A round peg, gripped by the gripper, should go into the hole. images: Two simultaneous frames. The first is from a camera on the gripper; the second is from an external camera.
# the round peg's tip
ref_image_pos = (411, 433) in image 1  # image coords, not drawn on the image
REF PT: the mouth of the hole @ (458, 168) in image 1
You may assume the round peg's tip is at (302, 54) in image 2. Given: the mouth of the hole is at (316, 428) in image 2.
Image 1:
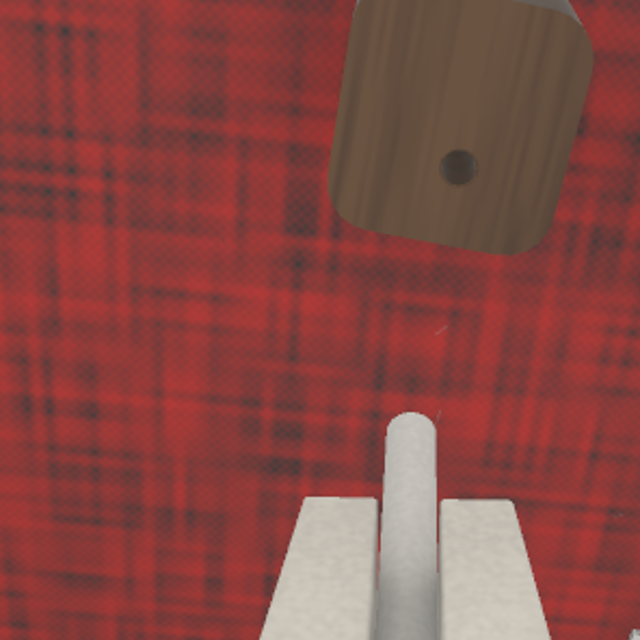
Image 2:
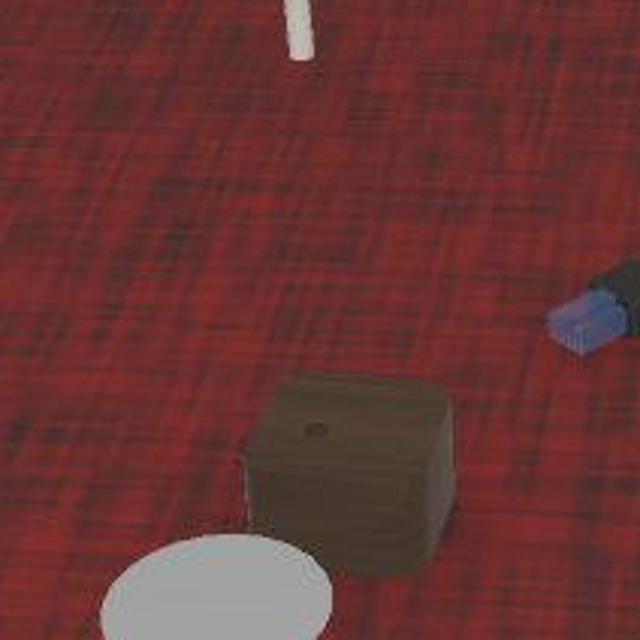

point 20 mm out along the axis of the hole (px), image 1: (462, 211)
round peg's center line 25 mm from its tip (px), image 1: (407, 599)
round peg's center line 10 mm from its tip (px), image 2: (297, 11)
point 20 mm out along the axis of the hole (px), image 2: (311, 350)
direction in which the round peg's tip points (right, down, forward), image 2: [0.04, 0.90, 0.43]
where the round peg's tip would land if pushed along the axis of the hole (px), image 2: (324, 409)
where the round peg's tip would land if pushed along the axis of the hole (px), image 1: (415, 161)

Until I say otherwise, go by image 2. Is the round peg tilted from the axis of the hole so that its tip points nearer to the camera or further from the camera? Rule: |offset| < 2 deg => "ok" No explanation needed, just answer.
ok

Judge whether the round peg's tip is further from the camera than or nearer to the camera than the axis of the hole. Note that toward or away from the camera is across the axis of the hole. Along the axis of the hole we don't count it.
further

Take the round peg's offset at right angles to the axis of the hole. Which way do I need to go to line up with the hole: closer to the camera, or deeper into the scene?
Closer to the camera.
